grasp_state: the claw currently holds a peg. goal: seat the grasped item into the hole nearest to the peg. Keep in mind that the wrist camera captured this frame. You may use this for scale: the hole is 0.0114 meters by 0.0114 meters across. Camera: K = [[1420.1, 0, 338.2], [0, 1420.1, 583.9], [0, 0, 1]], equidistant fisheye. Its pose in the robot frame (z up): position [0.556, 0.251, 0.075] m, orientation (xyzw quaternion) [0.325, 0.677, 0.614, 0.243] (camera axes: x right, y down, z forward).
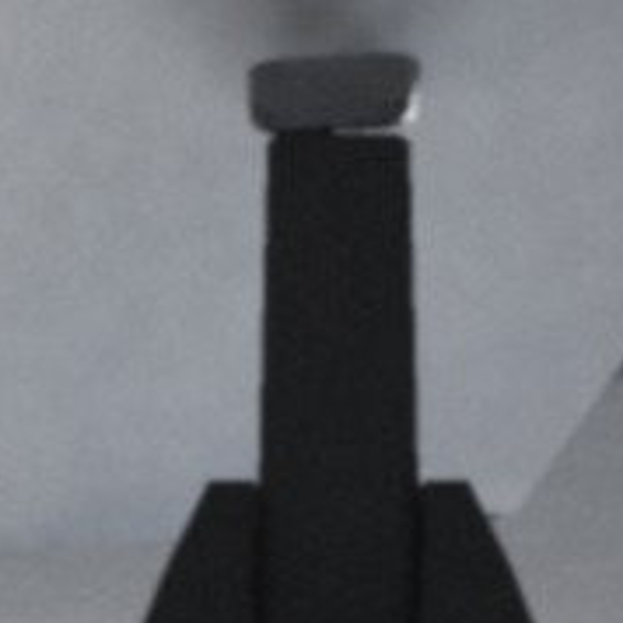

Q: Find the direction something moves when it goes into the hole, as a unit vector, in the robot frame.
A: [0.00, 0.00, -1.00]

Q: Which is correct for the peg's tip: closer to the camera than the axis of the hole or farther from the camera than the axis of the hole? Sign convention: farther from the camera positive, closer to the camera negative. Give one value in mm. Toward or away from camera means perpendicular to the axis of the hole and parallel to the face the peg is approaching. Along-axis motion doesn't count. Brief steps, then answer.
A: Tip at (338, 170), hole at (332, 95)
Gap along the axis ≈ 4.6 mm
Pushed straight in, it lands at (334, 114)
Its miss has a component of 18.5 px farther from the camera
Scale that way ≈ 6.19 px/mm
Offset = 18.5 / 6.19 = 3.0 mm
So: 3.0

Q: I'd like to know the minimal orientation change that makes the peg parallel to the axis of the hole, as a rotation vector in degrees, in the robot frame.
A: [-10, 5, 0]

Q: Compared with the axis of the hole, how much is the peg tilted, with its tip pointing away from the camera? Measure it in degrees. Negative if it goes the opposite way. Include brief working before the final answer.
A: If it were straight, the peg would be seen about 66° from end-on
It's seen about 56° from end-on
Its rear end leans 66 - 56 = 10° closer to the camera, so its tip points farther from the camera
So: 10

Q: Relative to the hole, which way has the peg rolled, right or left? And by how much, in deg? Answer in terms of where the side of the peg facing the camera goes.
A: 0°

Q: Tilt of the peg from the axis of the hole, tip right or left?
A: Right

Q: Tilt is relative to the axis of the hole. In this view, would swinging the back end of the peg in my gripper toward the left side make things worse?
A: Yes

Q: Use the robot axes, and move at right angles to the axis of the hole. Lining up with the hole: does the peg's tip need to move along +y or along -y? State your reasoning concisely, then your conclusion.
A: Move right ≈ 0.0 mm, along [-0.69, 0.72, 0.00]
Move farther from the camera ≈ -3.0 mm, along [0.72, 0.69, 0.00]
y: 0.0 × 0.72 + -3.0 × 0.69 = -2.1 mm
So: -y

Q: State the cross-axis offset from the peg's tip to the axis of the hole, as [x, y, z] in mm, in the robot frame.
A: [-2.1, -2.1, 0.0]

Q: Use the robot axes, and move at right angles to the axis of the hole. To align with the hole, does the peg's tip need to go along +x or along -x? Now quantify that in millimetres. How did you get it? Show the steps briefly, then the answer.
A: Move right ≈ 0.0 mm, along [-0.69, 0.72, 0.00]
Move farther from the camera ≈ -3.0 mm, along [0.72, 0.69, 0.00]
x: 0.0 × -0.69 + -3.0 × 0.72 = -2.2 mm
So: 2.2 mm -x
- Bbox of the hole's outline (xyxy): [247, 53, 418, 135]
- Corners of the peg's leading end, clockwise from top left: (265, 130), (412, 130), (405, 208), (271, 208)
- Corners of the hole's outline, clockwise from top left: (247, 63), (418, 53), (409, 126), (255, 135)
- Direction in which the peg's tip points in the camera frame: [0.00, -0.96, 0.30]
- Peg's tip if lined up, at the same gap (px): (337, 153)
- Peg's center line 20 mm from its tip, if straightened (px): (359, 441)
